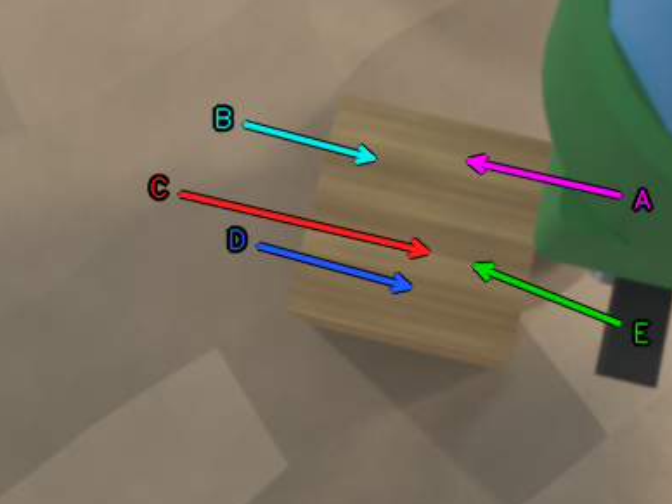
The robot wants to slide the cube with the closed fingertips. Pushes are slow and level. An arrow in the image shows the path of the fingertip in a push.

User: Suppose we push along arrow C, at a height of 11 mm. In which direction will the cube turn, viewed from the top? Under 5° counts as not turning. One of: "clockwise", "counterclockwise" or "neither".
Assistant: neither

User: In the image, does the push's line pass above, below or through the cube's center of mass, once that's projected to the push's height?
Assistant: Through it

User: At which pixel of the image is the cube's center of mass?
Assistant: [423, 241]

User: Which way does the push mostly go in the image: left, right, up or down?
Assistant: right
